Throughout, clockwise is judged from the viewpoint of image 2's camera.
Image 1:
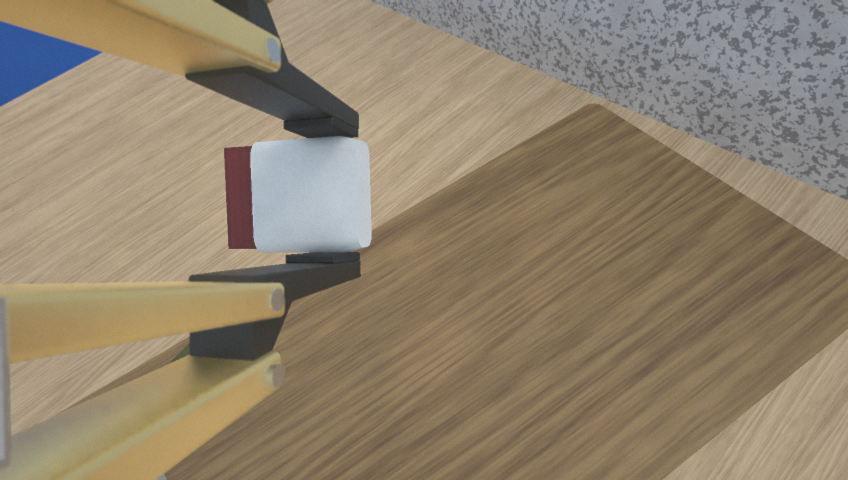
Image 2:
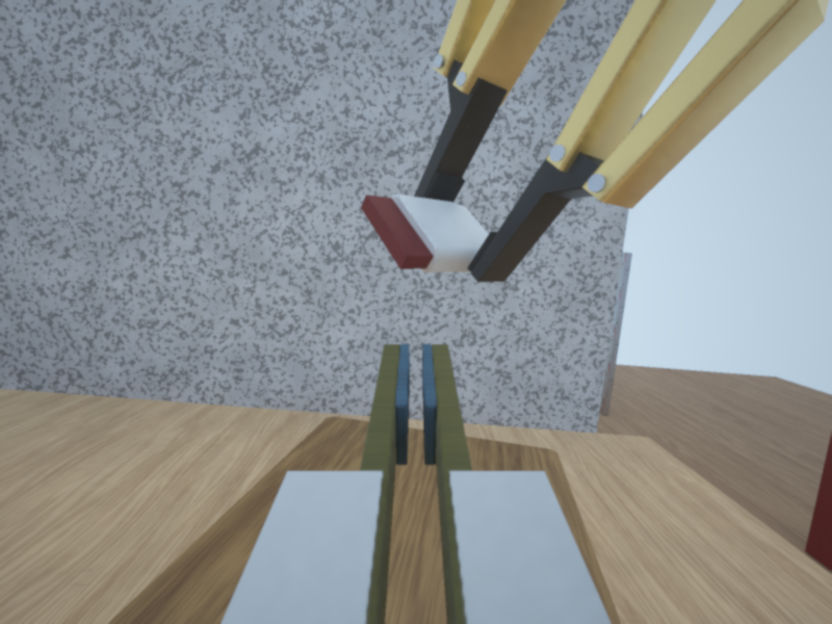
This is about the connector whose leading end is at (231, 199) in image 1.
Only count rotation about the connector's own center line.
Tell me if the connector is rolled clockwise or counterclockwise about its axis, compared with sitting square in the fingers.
Clockwise
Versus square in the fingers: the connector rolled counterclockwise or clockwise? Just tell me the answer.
Clockwise
